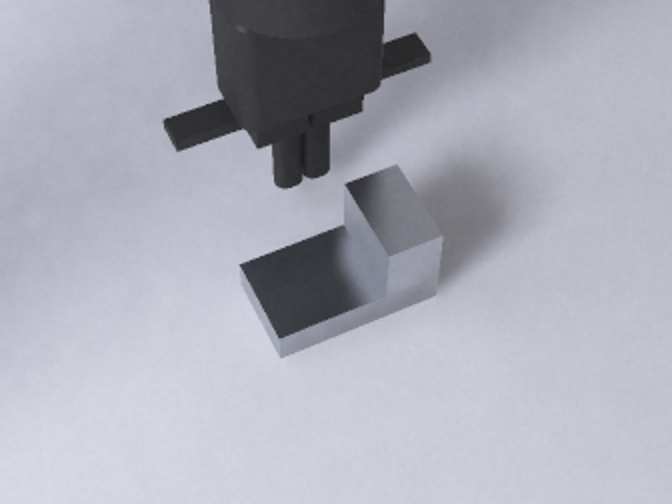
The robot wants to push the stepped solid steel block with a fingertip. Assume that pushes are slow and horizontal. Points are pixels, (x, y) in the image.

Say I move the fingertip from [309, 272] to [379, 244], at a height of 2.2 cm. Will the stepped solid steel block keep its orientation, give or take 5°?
Yes
